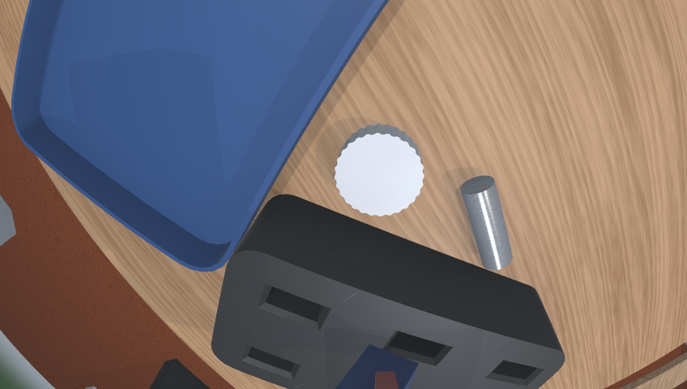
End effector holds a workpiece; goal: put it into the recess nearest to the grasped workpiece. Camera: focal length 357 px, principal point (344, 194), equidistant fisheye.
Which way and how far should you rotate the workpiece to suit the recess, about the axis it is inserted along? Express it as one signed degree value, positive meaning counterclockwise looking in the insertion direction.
-21°
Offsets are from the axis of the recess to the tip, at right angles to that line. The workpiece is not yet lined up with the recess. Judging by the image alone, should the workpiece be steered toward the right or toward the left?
Toward the right
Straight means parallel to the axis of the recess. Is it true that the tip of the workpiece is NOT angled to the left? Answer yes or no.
yes
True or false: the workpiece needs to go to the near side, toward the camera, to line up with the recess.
False
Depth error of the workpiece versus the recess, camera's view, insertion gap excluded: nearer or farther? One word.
nearer
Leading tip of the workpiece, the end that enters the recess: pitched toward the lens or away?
Away
